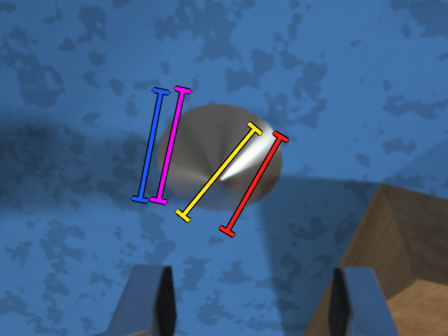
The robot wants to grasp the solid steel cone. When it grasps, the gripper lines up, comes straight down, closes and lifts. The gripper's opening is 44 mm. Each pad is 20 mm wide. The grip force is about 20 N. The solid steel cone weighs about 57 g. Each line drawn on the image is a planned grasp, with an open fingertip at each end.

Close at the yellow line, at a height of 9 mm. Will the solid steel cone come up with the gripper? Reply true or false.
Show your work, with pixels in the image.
Open fingertips: (182, 215) and (254, 128)
Way in: clear.
The fingers overlap it by 4 mm from their tips.
They meet a corner or a slope.
That's too steep for friction to hold.
Answer: false
